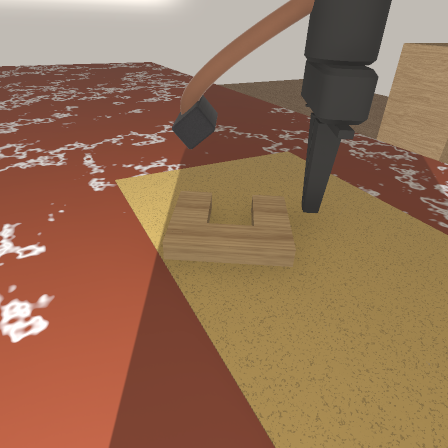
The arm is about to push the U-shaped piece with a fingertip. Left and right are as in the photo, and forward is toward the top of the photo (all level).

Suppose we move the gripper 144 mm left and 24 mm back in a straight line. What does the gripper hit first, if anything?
The U-shaped piece
